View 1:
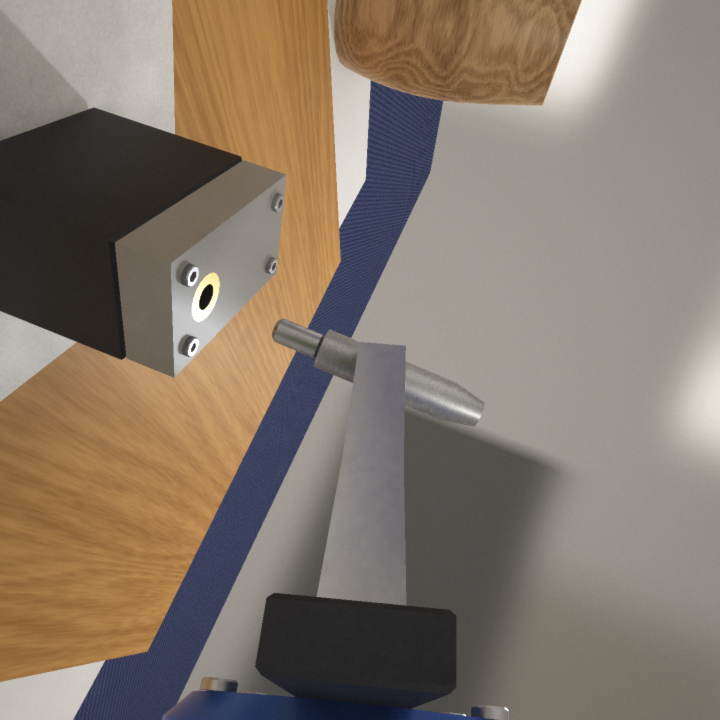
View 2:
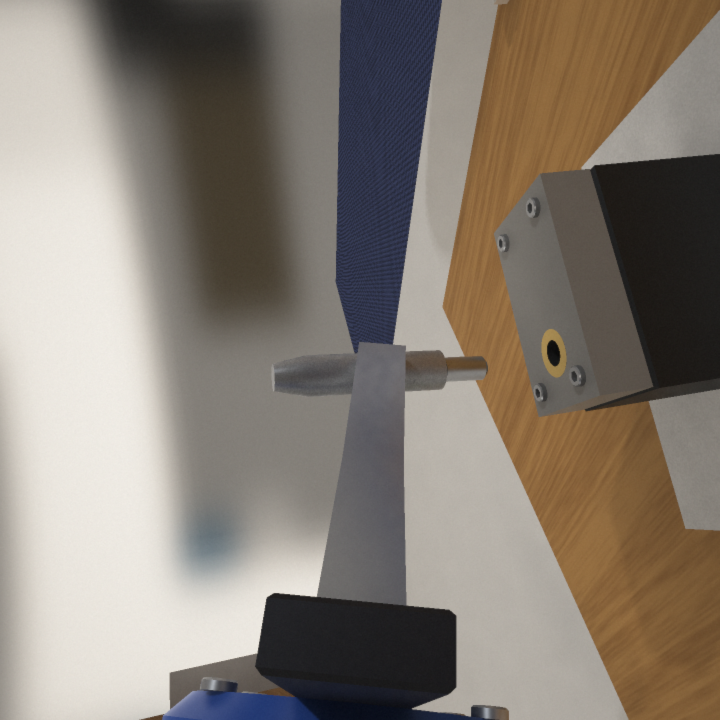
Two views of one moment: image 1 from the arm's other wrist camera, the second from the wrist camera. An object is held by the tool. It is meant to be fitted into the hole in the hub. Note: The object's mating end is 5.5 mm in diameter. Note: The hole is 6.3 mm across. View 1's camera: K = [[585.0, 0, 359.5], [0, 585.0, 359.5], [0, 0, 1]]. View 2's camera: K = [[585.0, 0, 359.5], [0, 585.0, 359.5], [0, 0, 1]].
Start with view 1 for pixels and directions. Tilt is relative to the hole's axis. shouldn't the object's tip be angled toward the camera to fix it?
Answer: no
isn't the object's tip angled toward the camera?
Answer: yes
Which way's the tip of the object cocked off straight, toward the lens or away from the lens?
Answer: Toward
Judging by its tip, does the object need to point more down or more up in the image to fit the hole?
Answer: down
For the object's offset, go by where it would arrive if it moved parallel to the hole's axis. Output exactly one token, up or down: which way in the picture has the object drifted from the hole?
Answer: down
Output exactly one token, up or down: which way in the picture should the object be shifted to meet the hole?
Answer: up
